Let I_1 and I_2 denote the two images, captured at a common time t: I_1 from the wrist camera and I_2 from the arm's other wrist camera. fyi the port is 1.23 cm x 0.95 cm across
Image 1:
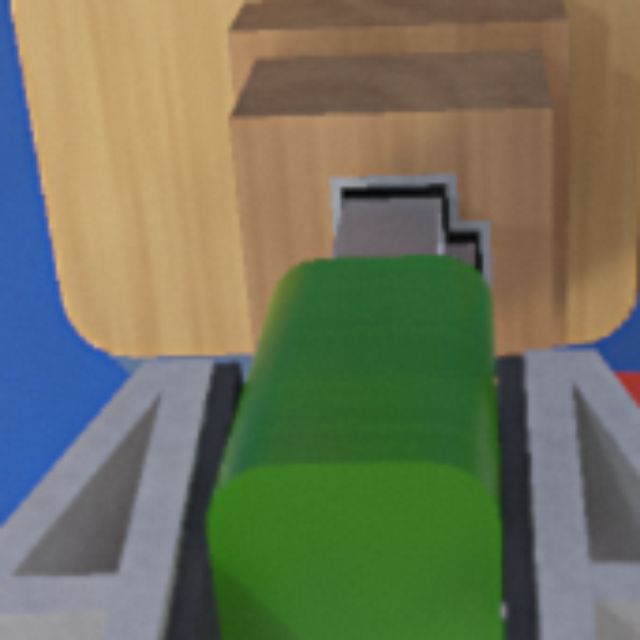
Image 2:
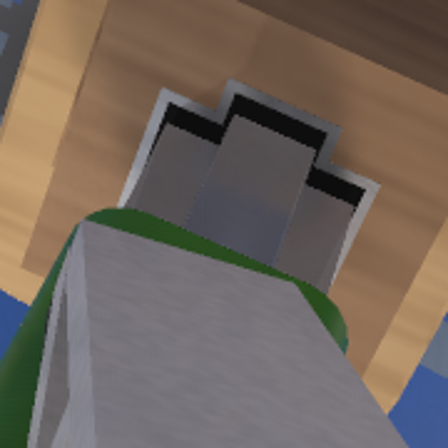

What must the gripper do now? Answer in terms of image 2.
It's lined up and straight, so guide it straight in.
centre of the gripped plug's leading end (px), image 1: (396, 279)
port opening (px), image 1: (398, 271)
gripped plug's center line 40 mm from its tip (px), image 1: (360, 595)
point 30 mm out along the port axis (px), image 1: (377, 477)
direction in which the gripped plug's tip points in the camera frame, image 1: [0.01, -0.52, 0.86]
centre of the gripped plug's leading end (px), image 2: (241, 210)
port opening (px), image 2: (245, 197)
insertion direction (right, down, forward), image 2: [0.21, -0.62, 0.75]
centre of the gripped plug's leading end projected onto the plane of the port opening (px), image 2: (246, 199)
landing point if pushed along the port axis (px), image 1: (397, 272)
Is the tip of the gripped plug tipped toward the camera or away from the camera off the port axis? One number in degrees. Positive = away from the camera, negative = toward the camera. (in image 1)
0
